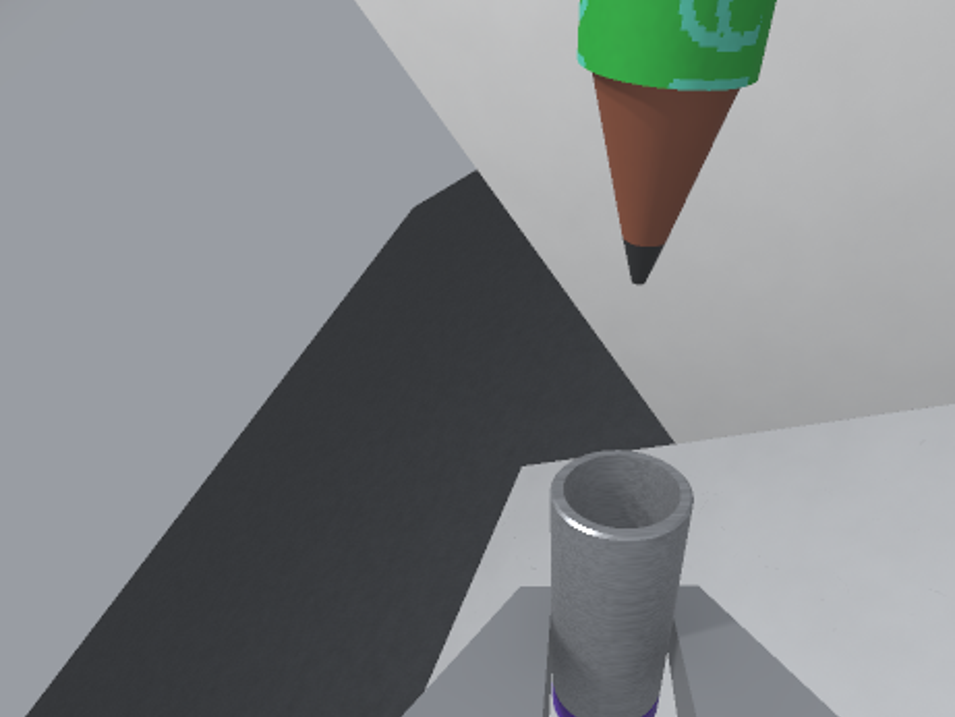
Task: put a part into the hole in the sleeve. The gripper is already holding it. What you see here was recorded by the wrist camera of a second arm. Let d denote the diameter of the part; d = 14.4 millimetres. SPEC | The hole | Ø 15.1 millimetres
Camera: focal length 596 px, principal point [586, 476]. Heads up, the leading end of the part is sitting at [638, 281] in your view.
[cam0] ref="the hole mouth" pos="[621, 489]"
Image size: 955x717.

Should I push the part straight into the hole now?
No. Swing the part's tail end 3° to the left and 8° away from the viewer, pivoting on its leading end. Then slide it straight in.
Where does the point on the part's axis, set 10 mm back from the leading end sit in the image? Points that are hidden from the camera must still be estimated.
[652, 176]
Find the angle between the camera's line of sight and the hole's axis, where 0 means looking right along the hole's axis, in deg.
52
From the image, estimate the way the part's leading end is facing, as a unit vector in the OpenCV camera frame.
[-0.06, 0.70, 0.71]
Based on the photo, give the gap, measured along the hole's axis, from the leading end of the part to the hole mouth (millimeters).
27
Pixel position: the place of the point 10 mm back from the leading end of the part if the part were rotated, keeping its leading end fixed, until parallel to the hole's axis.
[647, 172]
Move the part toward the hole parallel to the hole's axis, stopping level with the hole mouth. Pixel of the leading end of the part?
[621, 489]
